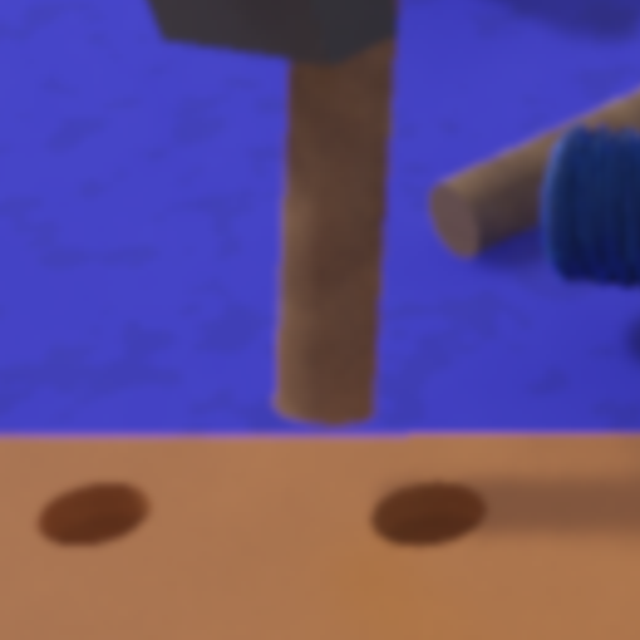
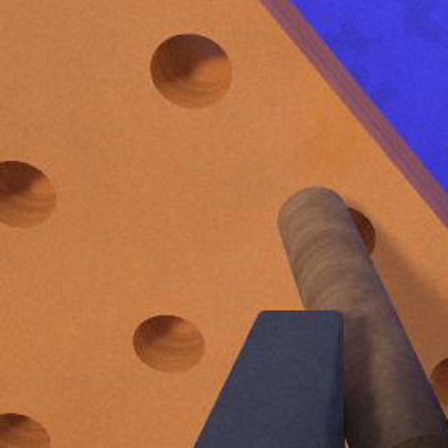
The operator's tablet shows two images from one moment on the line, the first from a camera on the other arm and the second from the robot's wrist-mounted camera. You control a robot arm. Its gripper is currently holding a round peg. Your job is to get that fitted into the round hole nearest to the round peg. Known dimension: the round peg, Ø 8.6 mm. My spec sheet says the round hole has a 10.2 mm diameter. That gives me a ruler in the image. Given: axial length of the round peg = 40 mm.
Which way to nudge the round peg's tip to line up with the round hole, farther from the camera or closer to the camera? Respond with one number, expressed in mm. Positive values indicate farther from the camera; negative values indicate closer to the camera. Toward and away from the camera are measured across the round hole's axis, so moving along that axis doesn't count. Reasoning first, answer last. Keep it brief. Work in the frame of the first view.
The first view: tip at (324, 410), round hole at (428, 513)
The second view: tip at (312, 217), round hole at (338, 238)
Let g be the gap along the axis, d the offset away from the first view's camera, and s the offset to the right in the first view
s ≈ -7.2 mm
In the first view it looks 9.8 mm out along the axis: 0.84 g + 0.55 d + 0.01 s = 9.8
In the second view it looks -2.1 mm out along the axis: 0.56 g - 0.7 d + 0.43 s = -2.1
Solving: g = 8.3 mm, d = 5.2 mm
Answer: -5.2
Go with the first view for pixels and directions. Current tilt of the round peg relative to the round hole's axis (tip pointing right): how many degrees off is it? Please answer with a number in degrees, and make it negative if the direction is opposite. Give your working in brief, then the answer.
Tip at (324, 410)
20 mm back along its center line: (336, 169)
If it were straight, that would be at (283, 188)
The difference has a component of 55.9 px right
At about 12.56 px/mm, that's 55.9 / 12.56 = 4.5 mm
Its rear end leans asin(4.5 / 20) = 13° that way, so its tip points left
Answer: -13
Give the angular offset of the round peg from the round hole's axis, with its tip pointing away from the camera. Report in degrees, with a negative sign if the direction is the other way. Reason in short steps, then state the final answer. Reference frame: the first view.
If it were straight, the round peg would be seen about 60° from end-on
It's seen about 71° from end-on
Its rear end leans 71 - 60 = 11° farther from the camera, so its tip points closer to the camera
Answer: -11
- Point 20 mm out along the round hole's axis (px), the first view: (395, 303)
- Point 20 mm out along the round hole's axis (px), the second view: (326, 341)
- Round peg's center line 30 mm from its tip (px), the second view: (380, 390)
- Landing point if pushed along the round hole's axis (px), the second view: (318, 182)
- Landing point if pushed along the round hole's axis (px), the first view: (340, 493)
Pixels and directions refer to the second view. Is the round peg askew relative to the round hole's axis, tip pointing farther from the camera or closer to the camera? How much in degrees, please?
Farther, 3°
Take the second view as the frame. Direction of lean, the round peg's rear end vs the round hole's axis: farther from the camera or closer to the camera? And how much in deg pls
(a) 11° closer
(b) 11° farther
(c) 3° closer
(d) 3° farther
c
